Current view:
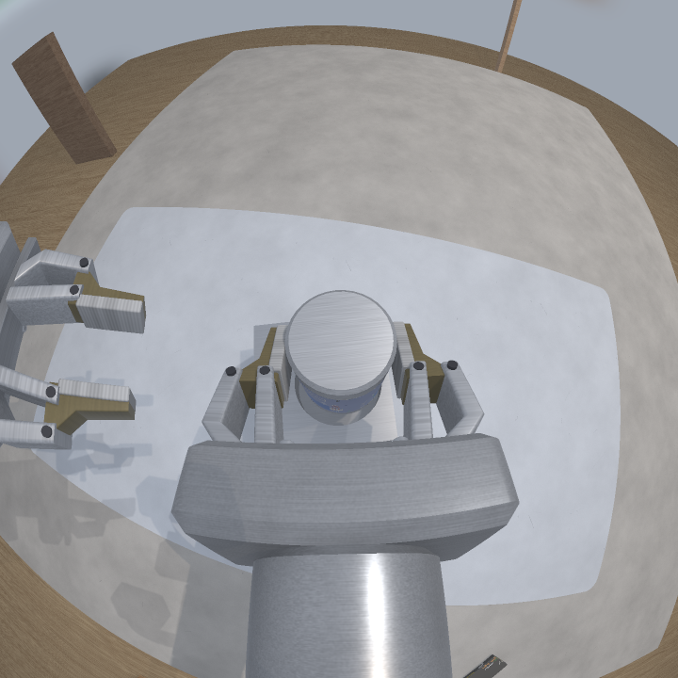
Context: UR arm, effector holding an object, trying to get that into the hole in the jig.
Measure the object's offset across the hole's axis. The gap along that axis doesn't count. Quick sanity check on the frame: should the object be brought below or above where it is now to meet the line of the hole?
Below
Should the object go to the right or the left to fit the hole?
It should go to the left.
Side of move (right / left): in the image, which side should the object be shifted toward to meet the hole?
Left
